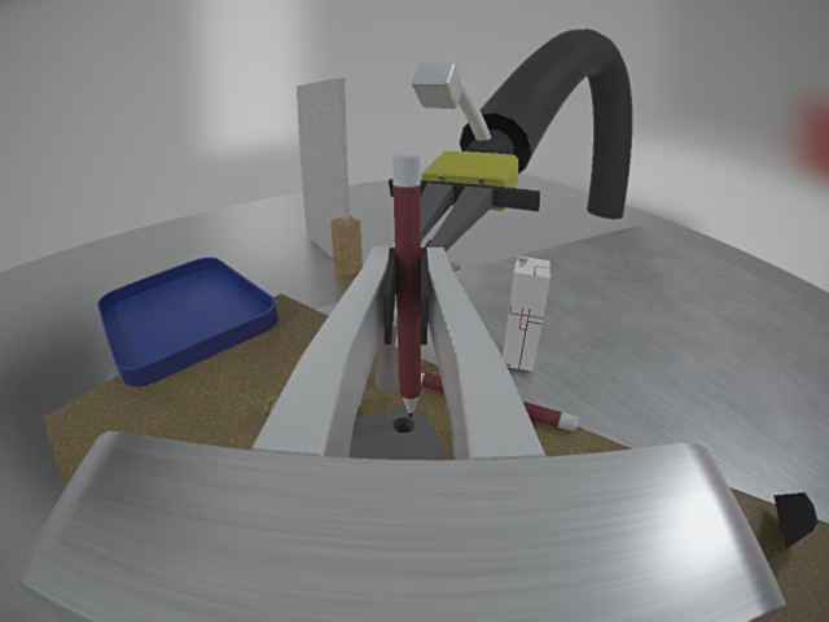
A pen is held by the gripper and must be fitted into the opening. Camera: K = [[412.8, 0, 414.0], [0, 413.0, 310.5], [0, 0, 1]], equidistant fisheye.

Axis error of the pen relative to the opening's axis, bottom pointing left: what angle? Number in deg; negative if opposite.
-1

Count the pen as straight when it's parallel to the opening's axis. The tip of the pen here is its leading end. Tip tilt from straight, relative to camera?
2° toward the camera.

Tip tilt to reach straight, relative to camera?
2° away from the camera.

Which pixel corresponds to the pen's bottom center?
(410, 417)

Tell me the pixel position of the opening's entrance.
(403, 424)

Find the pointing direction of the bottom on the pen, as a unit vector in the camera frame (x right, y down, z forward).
[0.01, 0.89, 0.47]

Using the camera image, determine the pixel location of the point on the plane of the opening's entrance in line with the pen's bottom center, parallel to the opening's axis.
(410, 424)
